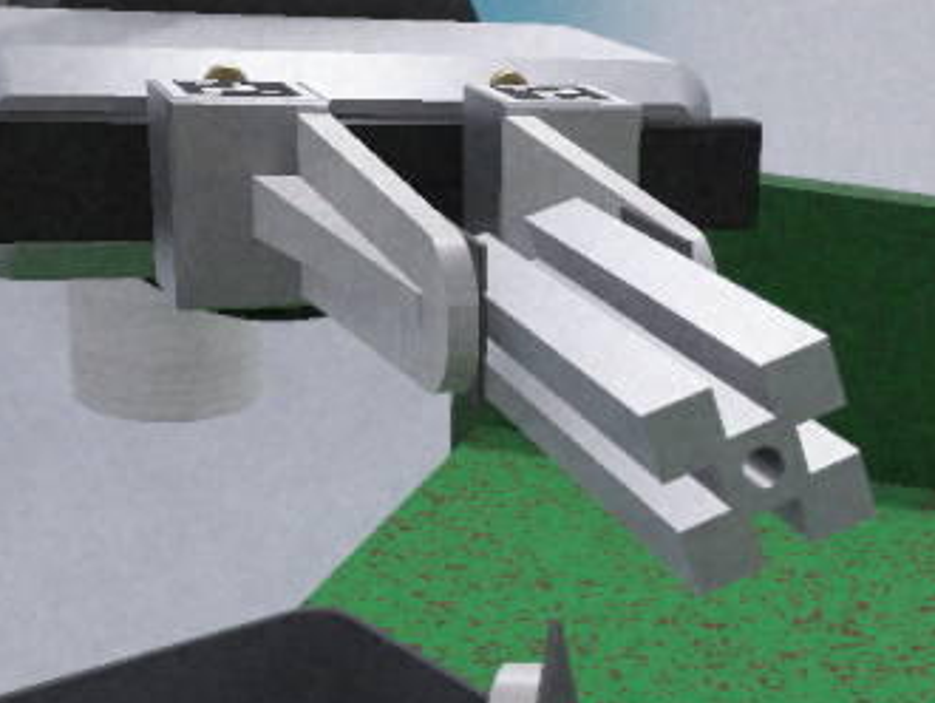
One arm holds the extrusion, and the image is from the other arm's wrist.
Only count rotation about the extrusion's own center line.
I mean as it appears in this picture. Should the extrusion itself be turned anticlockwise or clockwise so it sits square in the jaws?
Clockwise
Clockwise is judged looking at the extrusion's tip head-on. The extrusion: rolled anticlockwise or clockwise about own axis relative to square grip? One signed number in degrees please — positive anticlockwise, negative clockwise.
+20
